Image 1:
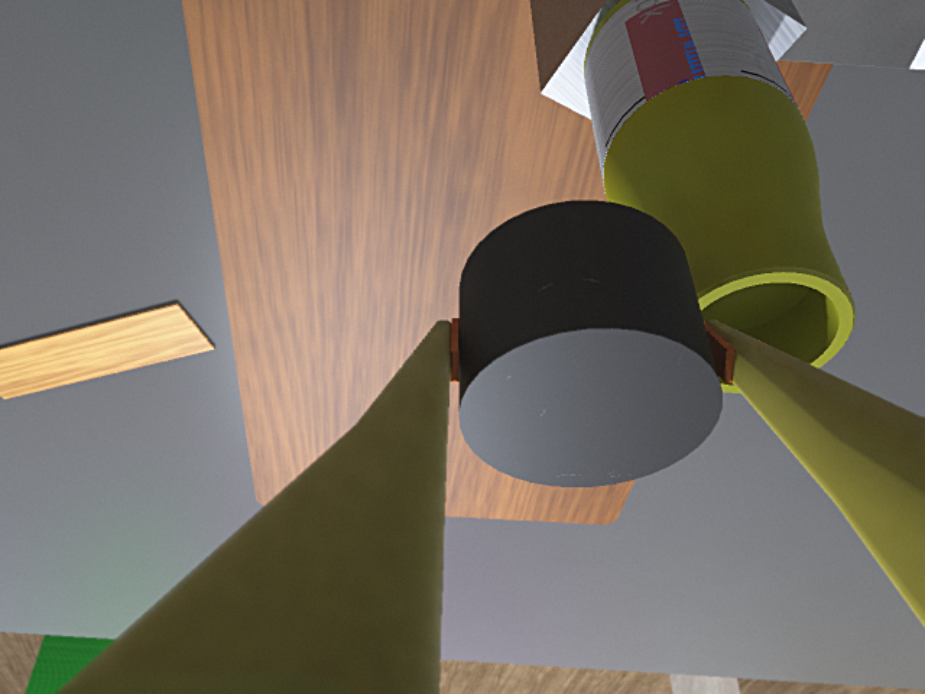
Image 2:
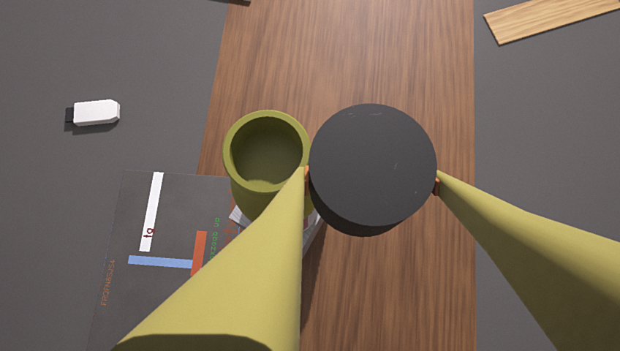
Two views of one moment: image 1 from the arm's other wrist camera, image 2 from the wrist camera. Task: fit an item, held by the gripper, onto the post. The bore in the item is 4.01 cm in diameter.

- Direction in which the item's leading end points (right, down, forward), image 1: [0.00, -0.74, 0.67]
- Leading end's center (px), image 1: [572, 289]
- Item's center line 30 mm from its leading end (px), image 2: [372, 162]
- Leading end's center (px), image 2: [361, 184]
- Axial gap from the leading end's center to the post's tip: 1.5 mm
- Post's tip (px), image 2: [266, 150]
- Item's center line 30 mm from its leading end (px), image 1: [588, 413]
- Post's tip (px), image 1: [758, 337]
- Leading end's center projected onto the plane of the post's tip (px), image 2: [361, 185]
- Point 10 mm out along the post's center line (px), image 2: [263, 142]
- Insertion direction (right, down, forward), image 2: [0.00, 0.27, 0.96]

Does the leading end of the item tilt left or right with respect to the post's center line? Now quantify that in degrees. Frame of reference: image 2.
0 deg
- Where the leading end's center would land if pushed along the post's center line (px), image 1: [572, 283]

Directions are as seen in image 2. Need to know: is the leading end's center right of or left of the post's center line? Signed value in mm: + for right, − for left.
41.0

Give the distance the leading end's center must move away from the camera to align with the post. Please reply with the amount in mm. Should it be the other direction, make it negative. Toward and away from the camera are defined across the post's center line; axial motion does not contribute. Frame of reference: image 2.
14.5
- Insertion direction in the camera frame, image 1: [0.00, -0.74, 0.67]

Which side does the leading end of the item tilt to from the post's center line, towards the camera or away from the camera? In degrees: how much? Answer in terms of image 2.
0 deg
